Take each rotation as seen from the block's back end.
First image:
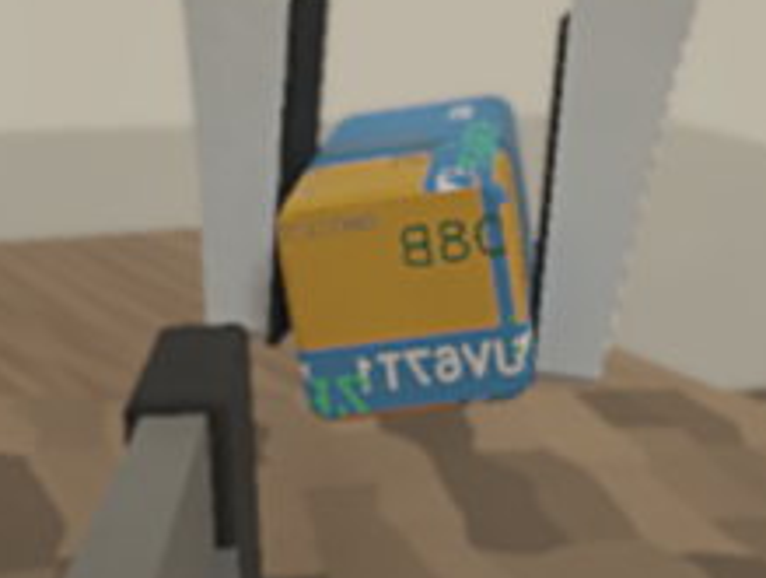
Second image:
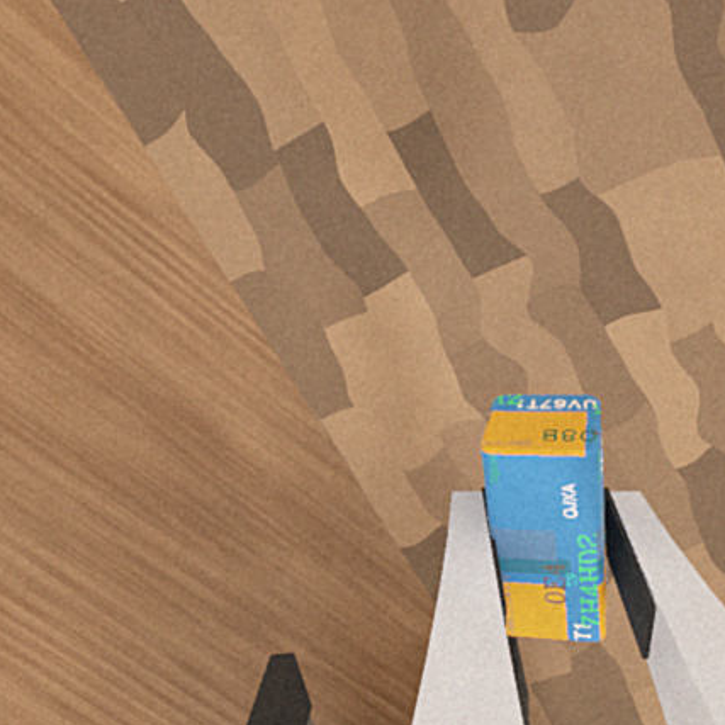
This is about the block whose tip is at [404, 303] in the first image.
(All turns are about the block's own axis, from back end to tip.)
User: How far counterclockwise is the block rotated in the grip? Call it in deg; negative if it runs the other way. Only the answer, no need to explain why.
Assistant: -14

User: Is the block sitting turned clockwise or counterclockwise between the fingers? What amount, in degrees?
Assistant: clockwise, 14 deg
